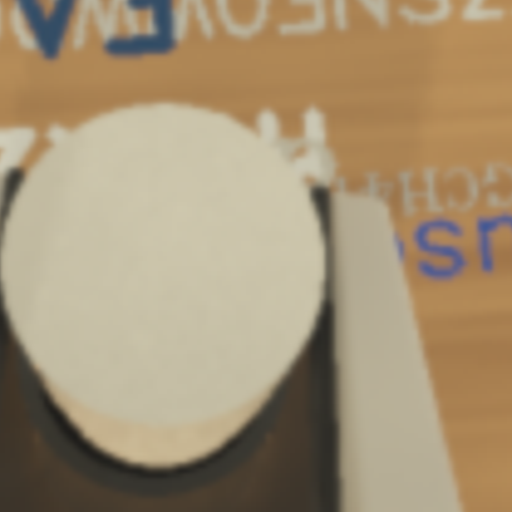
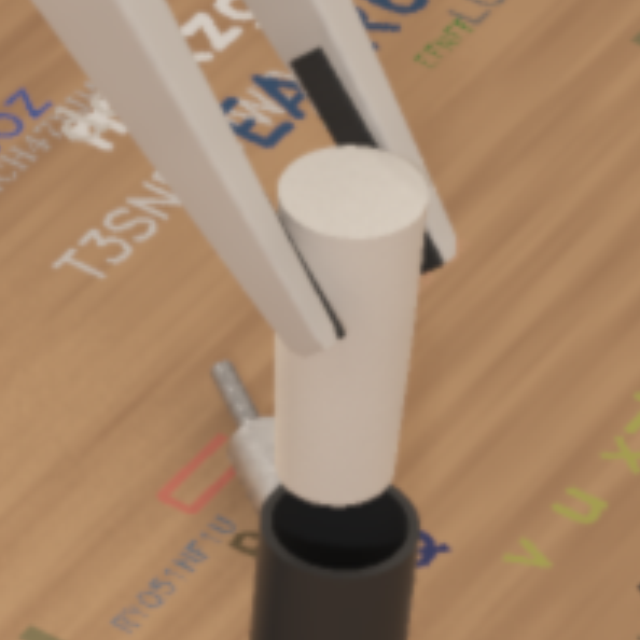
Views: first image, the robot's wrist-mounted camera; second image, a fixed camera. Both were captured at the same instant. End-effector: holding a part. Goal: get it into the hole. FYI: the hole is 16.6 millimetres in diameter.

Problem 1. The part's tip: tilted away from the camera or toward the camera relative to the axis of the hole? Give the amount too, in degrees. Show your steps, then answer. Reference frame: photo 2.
Tip at (334, 466)
30 mm back along its center line: (348, 265)
If it were straight, that would be at (354, 269)
The difference has a component of 3.7 px away from the camera
At about 5.65 px/mm, that's 3.7 / 5.65 = 0.7 mm
Its rear end leans asin(0.7 / 30) = 1° that way, so its tip points toward the camera
Final answer: Toward, 1°

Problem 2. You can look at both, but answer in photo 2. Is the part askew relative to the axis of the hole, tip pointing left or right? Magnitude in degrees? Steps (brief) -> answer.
Tip at (334, 466)
30 mm back along its center line: (348, 265)
If it were straight, that would be at (354, 269)
The difference has a component of 6.7 px left
At about 8.81 px/mm, that's 6.7 / 8.81 = 0.8 mm
Its rear end leans asin(0.8 / 30) = 2° that way, so its tip points right
Final answer: Right, 2°

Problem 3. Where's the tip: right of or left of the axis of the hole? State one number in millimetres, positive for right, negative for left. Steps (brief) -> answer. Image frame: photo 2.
Tip at (334, 466), hole at (340, 523)
Gap along the axis ≈ 8.5 mm
Pushed straight in, it lands at (329, 519)
Its miss has a component of 10.8 px left
Scale that way ≈ 8.4 px/mm
Offset = 10.8 / 8.4 = 1.3 mm
Final answer: -1.3
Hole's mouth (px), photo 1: (153, 359)
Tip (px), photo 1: (158, 359)
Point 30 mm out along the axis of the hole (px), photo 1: (157, 279)
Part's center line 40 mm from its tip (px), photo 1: (162, 263)
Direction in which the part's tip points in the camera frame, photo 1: [0.02, 0.25, 0.97]
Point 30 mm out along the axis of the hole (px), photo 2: (359, 330)
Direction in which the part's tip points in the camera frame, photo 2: [0.00, 0.70, 0.72]
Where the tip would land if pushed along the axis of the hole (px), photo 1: (157, 378)

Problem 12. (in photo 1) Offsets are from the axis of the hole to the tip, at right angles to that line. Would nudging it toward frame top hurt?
No

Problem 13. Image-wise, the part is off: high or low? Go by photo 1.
Low
